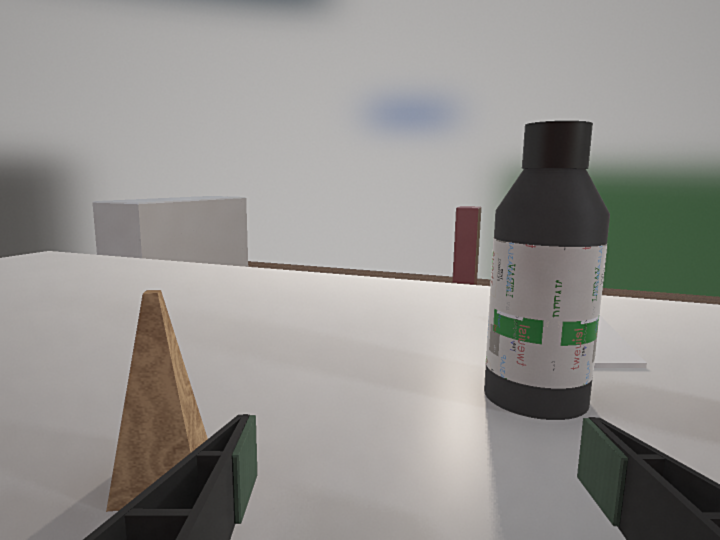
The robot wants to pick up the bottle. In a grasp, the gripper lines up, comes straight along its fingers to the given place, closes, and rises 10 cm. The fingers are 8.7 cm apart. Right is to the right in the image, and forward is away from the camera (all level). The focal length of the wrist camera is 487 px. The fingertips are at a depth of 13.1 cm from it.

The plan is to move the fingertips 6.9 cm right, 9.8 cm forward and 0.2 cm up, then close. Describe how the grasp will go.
It's held firmly, and lifts cleanly.

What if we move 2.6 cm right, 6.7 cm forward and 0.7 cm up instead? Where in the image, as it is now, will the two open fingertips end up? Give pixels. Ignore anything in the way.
(355, 340) and (570, 342)

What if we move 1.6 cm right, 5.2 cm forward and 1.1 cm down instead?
(327, 398) and (556, 400)

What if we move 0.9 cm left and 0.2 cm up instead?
(222, 438) and (545, 441)

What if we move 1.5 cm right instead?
(314, 445) and (635, 448)

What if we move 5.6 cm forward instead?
(287, 365) and (514, 367)

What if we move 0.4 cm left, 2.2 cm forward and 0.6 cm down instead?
(260, 424) and (535, 426)

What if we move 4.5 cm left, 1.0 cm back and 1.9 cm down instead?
(76, 530) and (415, 532)
